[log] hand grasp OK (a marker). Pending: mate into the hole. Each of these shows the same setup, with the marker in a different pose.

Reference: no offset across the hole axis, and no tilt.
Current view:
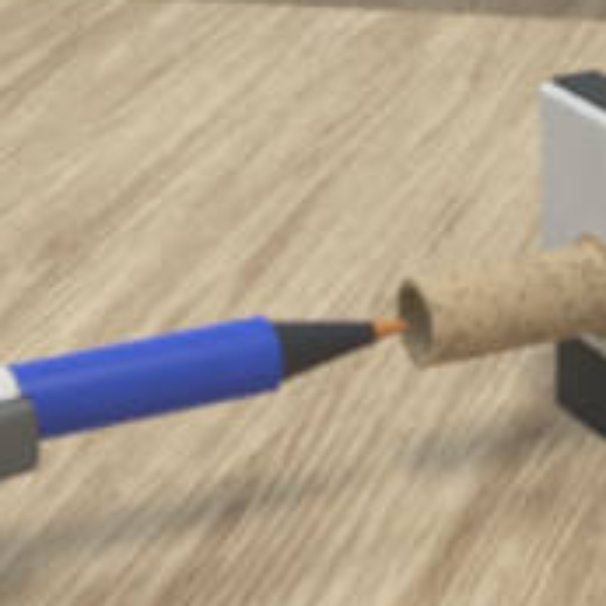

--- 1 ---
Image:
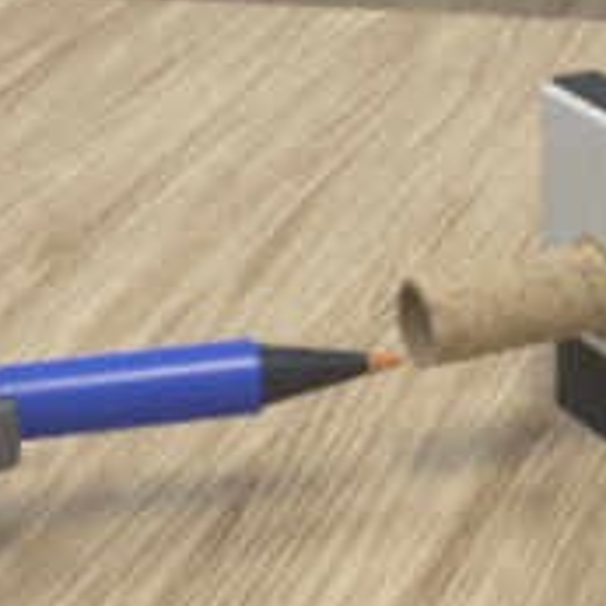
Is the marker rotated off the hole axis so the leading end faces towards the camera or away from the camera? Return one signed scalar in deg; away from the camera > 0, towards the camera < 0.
-14.6
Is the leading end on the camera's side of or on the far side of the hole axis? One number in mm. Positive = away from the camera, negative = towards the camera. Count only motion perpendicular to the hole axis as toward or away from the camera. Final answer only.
+3
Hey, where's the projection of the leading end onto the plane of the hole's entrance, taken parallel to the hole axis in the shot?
[415, 357]
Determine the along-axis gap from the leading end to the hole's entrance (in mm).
3

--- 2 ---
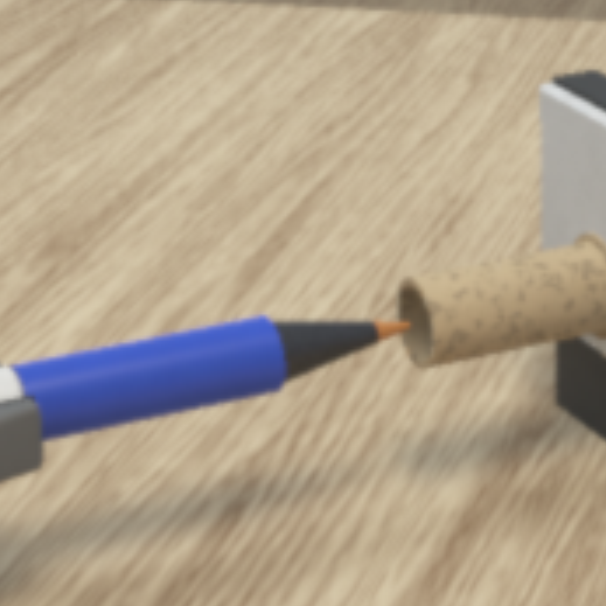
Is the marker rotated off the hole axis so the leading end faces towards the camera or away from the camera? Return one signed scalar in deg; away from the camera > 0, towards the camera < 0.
0.0
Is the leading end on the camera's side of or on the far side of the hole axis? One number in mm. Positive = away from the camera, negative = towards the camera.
+2
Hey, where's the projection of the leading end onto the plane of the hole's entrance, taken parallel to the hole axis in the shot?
[412, 324]
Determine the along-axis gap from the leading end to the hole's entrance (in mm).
1

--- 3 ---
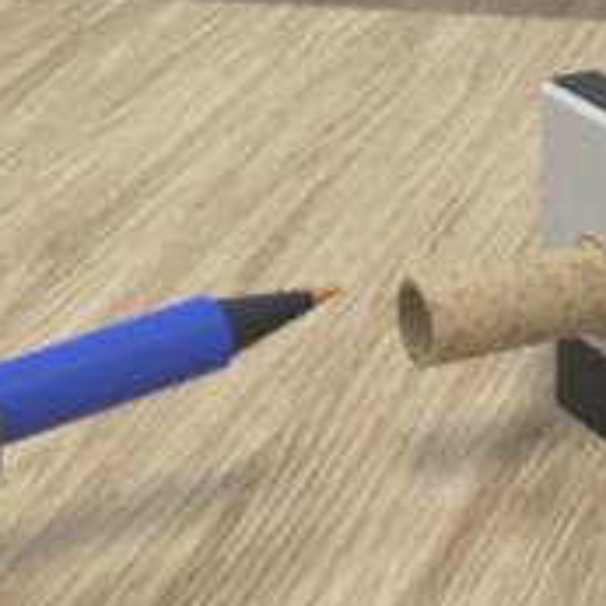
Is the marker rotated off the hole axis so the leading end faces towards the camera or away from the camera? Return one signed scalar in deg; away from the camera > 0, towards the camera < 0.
+7.3
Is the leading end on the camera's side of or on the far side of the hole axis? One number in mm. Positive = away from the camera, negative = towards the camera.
+9
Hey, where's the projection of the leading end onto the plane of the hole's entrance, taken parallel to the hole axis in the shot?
[391, 278]
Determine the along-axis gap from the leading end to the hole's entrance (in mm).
12

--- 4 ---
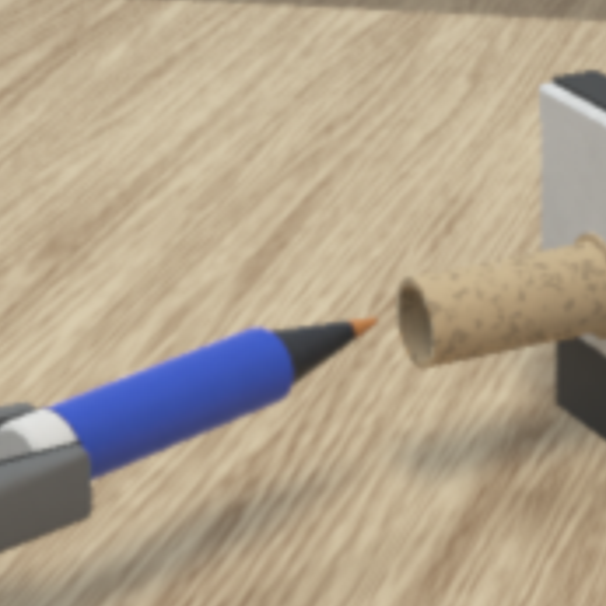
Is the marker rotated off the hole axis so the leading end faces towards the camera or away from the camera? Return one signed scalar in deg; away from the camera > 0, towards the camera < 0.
+19.4
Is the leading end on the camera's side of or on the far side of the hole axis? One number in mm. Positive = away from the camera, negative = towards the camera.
+4
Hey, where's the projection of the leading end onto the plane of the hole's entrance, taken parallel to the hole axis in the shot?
[406, 314]
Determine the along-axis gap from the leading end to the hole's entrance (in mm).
8
